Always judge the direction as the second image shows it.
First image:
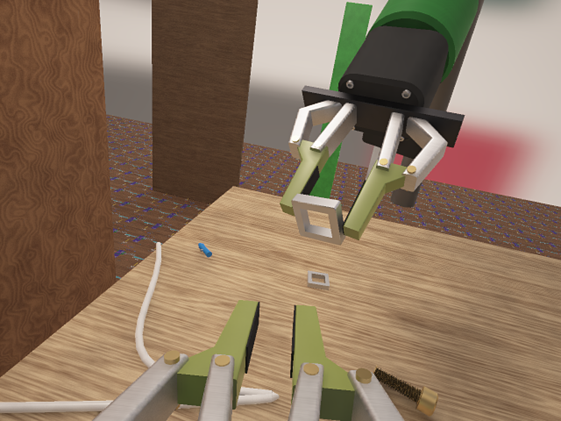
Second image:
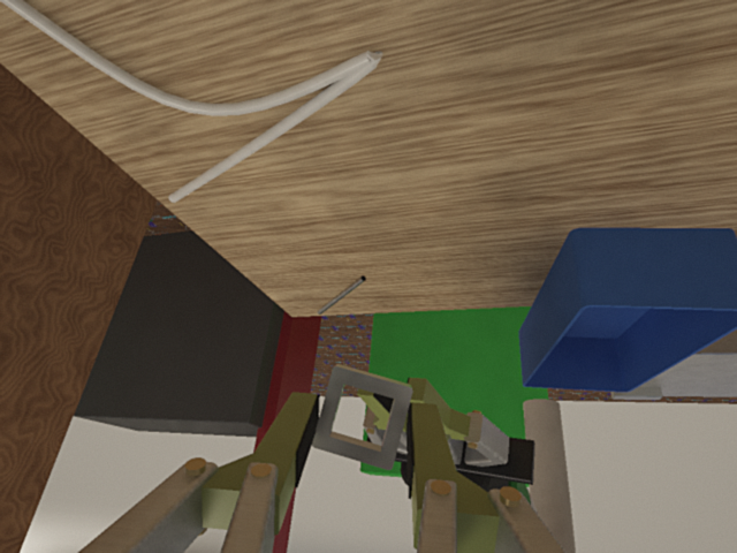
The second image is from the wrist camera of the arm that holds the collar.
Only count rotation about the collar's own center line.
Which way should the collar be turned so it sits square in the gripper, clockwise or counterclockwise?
Counterclockwise

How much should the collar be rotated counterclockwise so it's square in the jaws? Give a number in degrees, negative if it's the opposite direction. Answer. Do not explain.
11
